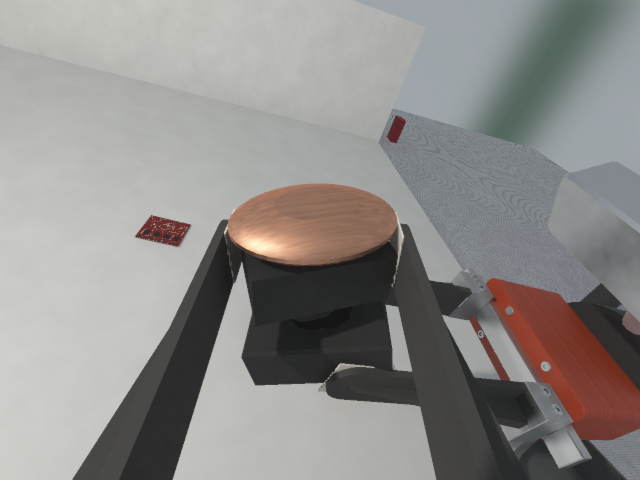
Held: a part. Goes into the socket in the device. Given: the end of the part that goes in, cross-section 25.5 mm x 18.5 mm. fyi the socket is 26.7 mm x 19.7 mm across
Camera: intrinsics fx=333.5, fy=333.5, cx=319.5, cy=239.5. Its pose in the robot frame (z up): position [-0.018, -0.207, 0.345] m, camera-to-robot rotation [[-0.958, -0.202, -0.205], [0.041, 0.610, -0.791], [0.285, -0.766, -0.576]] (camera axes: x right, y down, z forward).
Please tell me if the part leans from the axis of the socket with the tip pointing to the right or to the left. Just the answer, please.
left

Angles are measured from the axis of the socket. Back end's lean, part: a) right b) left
a

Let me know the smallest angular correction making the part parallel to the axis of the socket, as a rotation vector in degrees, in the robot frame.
[1, 12, 0]

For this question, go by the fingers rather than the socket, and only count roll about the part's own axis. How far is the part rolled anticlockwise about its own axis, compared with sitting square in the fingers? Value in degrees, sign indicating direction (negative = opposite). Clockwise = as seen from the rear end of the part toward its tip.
18.6

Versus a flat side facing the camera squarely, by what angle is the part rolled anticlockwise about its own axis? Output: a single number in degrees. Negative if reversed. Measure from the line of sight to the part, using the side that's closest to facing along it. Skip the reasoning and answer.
19.6

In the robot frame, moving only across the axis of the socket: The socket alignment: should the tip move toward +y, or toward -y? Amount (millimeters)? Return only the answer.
1.3 mm -y

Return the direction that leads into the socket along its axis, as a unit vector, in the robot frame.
[-0.42, 0.00, -0.91]

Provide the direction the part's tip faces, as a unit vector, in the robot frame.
[-0.22, -0.01, -0.98]

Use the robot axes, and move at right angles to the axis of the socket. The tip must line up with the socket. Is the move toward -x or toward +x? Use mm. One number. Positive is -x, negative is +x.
3.4

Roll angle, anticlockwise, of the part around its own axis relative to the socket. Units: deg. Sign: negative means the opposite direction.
19.9

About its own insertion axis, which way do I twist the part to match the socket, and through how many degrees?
Clockwise, through 19.9 degrees.

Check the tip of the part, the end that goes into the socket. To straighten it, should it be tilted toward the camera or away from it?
Toward the camera

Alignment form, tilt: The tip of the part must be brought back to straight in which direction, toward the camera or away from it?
The tip must be brought back 2.5° toward the camera.

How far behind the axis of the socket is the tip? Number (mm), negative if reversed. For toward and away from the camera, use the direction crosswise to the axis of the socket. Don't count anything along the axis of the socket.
-0.7

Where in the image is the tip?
(309, 306)

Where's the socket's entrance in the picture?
(319, 308)

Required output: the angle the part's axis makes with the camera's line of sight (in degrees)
40.6

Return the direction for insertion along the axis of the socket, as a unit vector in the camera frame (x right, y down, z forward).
[0.14, 0.78, 0.61]

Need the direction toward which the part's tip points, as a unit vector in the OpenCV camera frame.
[-0.07, 0.78, 0.62]

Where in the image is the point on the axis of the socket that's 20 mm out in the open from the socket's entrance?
(312, 273)

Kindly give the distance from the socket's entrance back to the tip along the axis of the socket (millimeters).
3.5

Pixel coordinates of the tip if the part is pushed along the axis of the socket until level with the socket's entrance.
(310, 311)
